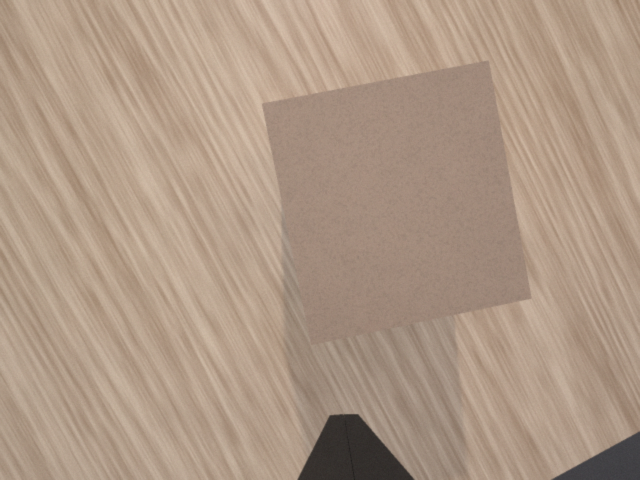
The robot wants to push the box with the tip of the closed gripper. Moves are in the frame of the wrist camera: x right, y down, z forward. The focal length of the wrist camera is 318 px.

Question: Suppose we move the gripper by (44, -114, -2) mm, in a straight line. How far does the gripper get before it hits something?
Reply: About 33 mm
